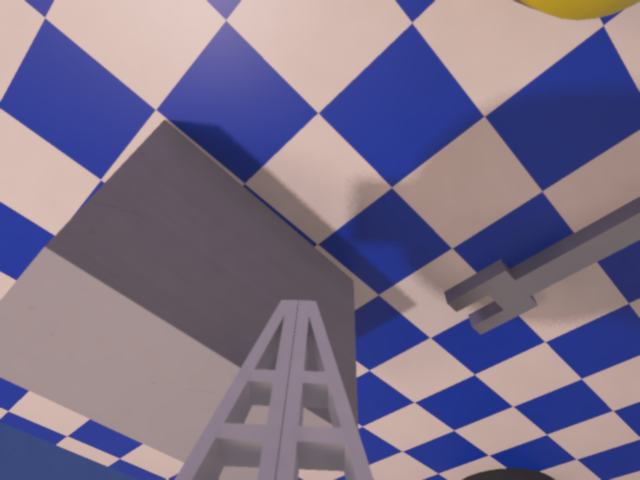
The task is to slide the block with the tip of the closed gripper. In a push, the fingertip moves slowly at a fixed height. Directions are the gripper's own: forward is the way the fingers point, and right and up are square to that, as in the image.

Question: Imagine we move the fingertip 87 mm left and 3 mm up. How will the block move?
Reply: It slides, and turns counterclockwise by about 25° (seen from above).

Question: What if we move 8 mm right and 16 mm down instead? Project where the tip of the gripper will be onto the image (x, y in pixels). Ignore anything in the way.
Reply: (326, 344)

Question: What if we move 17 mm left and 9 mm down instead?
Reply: (242, 326)
